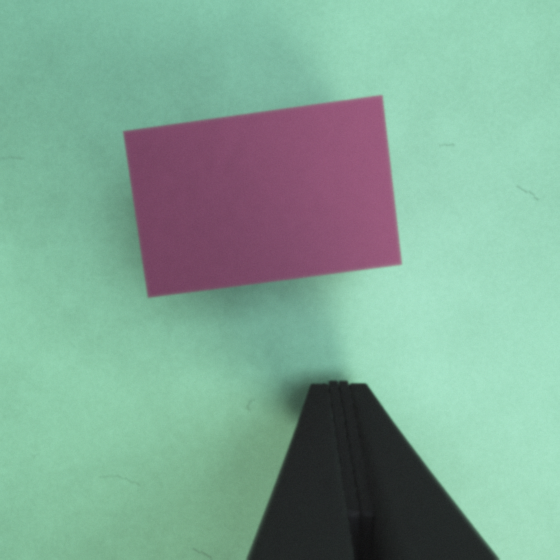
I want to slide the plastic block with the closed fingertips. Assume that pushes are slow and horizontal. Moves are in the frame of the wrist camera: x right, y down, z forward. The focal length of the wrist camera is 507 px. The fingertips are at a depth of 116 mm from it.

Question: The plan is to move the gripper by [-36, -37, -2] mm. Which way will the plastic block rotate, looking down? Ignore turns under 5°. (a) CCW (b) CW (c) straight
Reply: b

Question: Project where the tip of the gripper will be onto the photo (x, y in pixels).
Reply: [180, 249]

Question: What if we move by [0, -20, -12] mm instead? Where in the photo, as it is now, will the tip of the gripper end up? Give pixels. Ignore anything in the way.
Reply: [344, 330]

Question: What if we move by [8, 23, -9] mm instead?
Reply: [378, 532]
